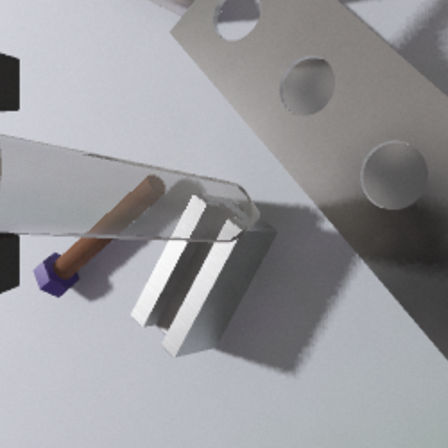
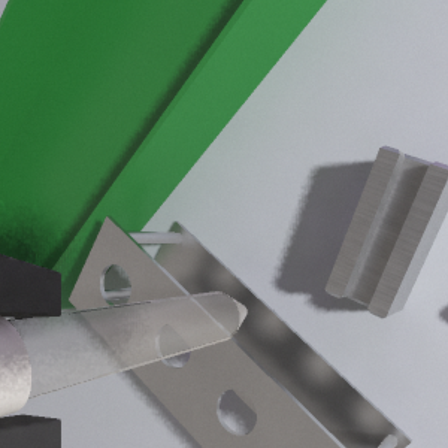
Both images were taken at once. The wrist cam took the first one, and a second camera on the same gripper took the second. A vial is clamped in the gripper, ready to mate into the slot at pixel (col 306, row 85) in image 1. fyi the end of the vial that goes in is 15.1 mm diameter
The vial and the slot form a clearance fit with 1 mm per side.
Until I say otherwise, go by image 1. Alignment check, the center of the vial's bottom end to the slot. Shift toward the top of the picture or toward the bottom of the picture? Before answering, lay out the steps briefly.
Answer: Tip at (254, 215), slot at (306, 85)
Gap along the axis ≈ 5.2 mm
Pushed straight in, it lands at (263, 216)
Its miss has a component of 137.8 px toward the bottom of the picture
Scale that way ≈ 3.64 px/mm
Offset = 137.8 / 3.64 = 37.9 mm
Answer: up

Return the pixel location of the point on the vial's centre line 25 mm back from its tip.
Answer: (197, 208)

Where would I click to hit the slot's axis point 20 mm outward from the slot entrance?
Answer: (270, 64)

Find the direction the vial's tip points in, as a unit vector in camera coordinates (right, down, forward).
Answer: [0.49, 0.17, 0.85]

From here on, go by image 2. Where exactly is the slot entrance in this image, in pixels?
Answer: (236, 412)

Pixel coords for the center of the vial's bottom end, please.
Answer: (242, 311)

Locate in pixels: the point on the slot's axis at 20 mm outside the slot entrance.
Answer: (202, 431)

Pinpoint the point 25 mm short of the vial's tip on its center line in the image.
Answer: (195, 321)

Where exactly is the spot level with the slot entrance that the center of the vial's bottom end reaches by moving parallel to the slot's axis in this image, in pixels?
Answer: (250, 309)
